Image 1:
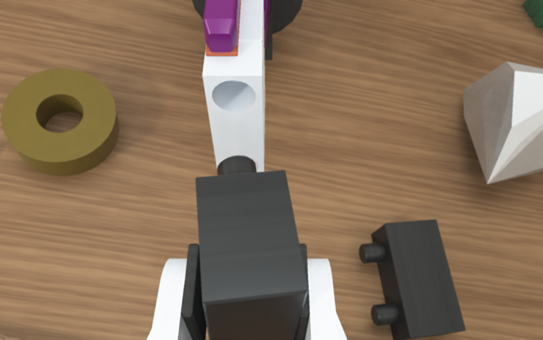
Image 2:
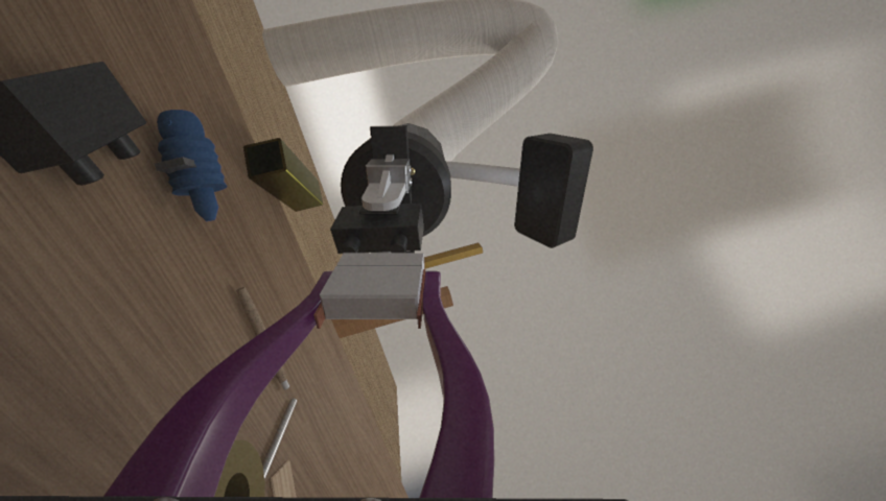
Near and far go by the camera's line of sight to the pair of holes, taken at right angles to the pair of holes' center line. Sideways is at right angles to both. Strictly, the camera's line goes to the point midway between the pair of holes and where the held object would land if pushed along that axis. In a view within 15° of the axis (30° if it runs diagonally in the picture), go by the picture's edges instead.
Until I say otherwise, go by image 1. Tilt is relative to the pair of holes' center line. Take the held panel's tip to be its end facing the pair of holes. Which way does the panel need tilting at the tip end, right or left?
Right
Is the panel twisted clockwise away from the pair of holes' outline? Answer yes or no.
Yes
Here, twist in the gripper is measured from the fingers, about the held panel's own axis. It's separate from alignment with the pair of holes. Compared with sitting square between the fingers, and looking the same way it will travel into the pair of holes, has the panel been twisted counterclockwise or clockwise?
clockwise
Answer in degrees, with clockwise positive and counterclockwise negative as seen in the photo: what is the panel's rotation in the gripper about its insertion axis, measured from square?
+3°
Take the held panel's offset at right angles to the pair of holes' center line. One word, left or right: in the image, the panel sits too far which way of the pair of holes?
right
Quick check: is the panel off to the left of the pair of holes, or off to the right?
It's off to the right.
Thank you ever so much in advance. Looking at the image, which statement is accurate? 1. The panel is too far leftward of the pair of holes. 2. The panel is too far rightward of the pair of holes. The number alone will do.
2
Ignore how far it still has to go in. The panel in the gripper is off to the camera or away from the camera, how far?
Away from the camera, 8 mm.
